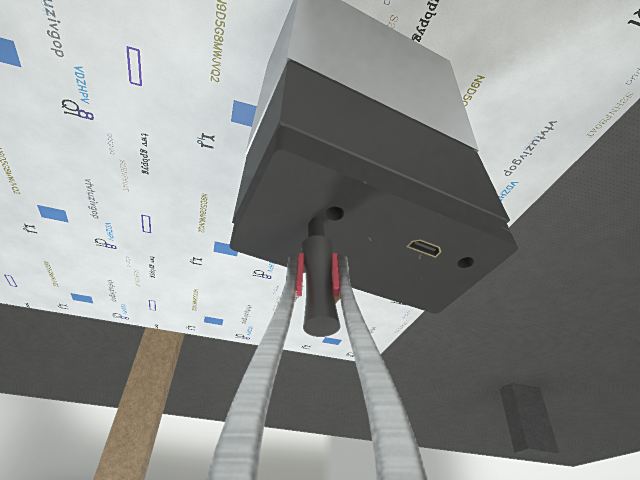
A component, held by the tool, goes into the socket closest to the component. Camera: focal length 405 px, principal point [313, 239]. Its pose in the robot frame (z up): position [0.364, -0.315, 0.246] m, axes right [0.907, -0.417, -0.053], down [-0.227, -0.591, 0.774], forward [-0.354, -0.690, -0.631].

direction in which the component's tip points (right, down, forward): [-0.04, -0.71, 0.70]
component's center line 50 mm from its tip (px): [321, 324]
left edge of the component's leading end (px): [310, 221]
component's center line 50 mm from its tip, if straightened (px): [314, 324]

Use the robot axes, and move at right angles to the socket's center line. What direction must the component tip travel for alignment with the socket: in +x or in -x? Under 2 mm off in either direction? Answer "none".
+x
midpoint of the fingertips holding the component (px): [317, 257]
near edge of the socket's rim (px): [334, 206]

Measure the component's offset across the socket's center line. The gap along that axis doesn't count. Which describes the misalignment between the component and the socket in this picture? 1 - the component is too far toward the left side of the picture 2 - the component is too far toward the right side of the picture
1

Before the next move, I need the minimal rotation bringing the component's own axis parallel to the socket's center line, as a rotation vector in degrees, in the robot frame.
[-1, -2, 0]
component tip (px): [315, 221]
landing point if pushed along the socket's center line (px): [315, 220]
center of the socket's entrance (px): [334, 213]
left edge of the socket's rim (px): [325, 214]

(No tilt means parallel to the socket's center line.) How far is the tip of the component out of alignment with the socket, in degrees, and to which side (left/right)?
3 degrees, left

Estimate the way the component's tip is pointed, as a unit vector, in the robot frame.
[-0.12, -0.04, -0.99]
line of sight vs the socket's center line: 42°
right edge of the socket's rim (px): [344, 213]

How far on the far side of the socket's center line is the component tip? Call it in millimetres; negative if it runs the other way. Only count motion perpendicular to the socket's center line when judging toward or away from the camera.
4

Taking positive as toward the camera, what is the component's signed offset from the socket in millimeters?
-4 mm
